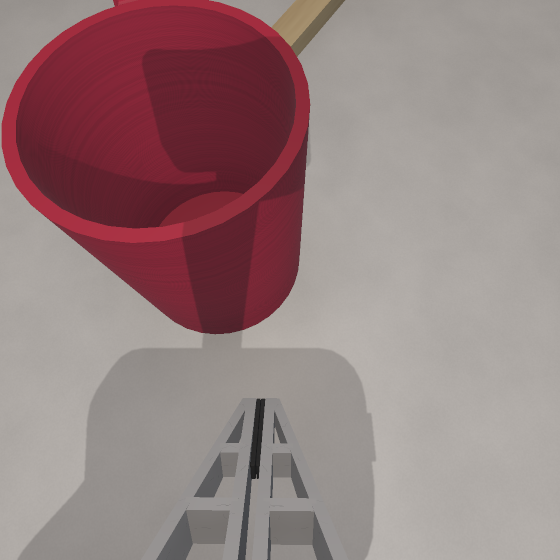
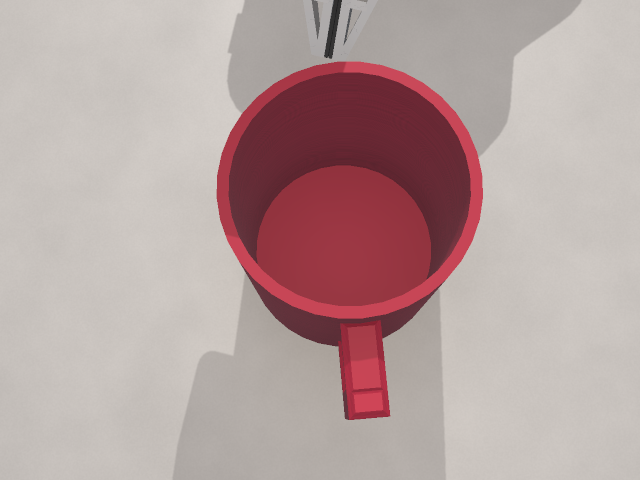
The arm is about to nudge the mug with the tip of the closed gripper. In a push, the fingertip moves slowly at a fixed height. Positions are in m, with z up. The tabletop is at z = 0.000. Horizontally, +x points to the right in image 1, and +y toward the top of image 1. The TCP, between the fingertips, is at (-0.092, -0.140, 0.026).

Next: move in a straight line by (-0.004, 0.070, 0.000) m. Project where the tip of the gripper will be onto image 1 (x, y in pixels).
(254, 233)

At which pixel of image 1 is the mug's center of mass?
(199, 200)

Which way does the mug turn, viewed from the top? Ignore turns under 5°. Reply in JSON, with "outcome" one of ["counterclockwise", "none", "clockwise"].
{"outcome": "counterclockwise"}
